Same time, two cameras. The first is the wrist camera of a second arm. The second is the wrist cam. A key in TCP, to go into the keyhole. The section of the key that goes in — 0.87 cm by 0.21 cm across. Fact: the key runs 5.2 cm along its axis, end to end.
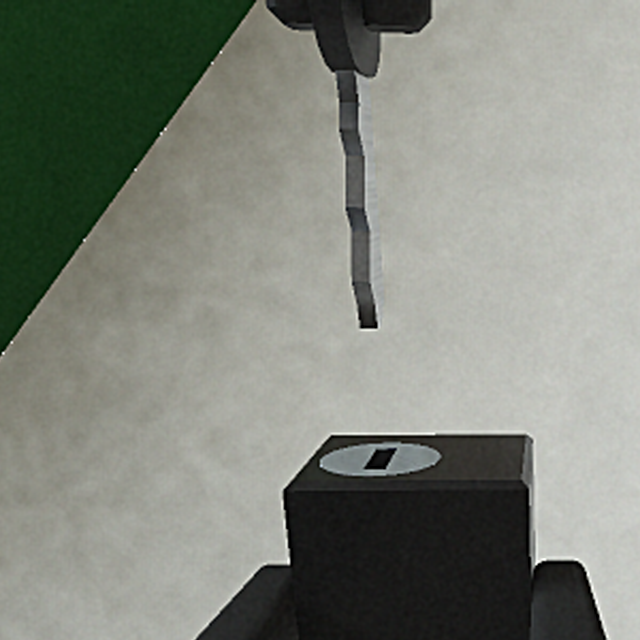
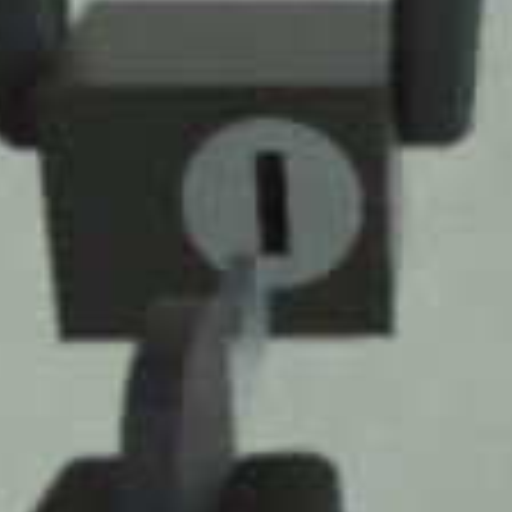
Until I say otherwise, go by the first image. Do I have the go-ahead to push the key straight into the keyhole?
Yes. It's lined up and straight, so guide it straight in.
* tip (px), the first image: (371, 326)
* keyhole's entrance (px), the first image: (380, 458)
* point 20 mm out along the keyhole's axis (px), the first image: (368, 296)
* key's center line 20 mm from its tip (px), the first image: (357, 148)
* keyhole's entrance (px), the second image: (272, 204)
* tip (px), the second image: (253, 276)
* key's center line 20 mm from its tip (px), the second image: (224, 385)
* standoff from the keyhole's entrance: 16.5 mm
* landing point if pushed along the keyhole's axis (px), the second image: (272, 204)
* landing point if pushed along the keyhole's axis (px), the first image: (380, 458)
